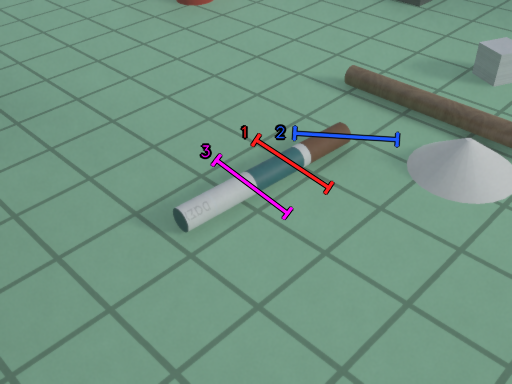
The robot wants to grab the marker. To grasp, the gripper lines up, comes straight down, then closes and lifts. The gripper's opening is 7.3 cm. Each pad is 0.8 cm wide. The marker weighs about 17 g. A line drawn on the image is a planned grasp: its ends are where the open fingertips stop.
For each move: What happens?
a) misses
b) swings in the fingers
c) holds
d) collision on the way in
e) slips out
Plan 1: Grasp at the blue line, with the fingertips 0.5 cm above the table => e
